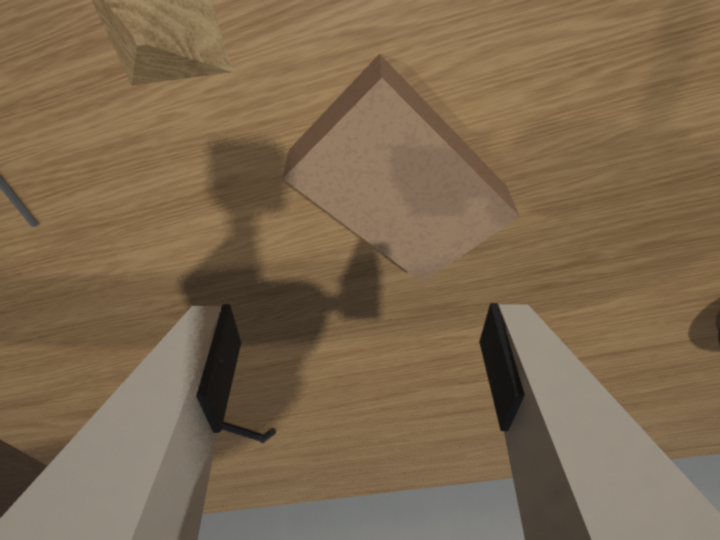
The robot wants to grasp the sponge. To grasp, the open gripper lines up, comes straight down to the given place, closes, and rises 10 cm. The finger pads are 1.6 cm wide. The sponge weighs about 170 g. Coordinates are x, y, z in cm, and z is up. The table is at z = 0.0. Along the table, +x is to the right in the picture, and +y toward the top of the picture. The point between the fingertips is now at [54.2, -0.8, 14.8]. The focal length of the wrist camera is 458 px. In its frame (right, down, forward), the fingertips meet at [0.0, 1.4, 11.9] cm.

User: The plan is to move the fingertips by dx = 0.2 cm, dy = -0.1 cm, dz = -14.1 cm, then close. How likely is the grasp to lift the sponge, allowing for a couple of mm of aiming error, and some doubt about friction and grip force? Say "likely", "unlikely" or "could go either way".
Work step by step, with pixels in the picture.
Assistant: Open fingertips: [297, 100] and [429, 99]
Their height above the table: 0.7 cm
Way in: a finger hits the sponge at [435, 131].
Answer: unlikely

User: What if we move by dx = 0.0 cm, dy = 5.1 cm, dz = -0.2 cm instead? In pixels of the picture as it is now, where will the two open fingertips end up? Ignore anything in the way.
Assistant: [187, 134] and [533, 133]

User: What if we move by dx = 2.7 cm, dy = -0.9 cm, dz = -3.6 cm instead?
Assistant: [345, 255] and [539, 254]

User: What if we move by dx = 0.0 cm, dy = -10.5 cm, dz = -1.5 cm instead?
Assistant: [287, 451] and [432, 450]

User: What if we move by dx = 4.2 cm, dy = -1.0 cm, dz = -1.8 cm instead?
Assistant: [393, 298] and [604, 297]
